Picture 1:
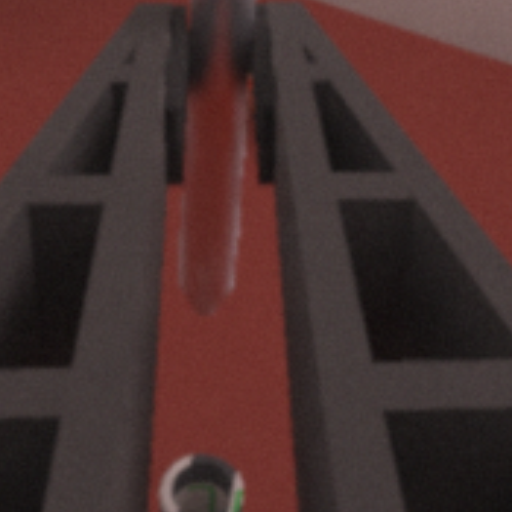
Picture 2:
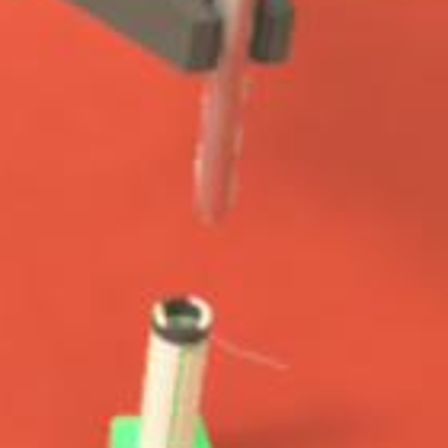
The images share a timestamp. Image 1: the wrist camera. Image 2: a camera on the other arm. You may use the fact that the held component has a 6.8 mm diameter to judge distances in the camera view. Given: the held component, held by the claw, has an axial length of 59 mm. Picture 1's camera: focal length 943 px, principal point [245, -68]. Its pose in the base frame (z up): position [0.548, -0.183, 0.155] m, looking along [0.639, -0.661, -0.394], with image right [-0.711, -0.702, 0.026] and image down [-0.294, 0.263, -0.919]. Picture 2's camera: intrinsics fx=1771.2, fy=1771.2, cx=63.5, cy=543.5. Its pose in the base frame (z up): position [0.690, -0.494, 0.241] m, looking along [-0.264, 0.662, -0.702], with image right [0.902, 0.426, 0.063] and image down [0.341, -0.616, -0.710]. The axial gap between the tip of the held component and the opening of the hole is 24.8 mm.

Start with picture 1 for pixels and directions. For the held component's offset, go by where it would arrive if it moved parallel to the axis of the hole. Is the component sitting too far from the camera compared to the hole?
Yes
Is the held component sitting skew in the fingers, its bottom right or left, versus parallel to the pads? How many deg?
Left, 3 degrees
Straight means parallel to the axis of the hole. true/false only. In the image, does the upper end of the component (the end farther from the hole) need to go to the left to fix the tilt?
true
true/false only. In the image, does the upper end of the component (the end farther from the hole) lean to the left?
false
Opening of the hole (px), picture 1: [201, 489]
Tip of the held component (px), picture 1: [204, 306]
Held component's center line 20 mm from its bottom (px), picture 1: [212, 173]
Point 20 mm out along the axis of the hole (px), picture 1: [202, 374]
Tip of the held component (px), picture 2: [211, 218]
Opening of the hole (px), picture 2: [182, 312]
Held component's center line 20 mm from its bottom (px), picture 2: [222, 118]
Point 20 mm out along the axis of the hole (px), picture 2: [195, 222]
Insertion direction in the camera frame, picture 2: [-0.06, 0.71, 0.70]
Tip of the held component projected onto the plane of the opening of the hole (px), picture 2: [195, 331]
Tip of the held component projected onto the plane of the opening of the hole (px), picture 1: [203, 447]
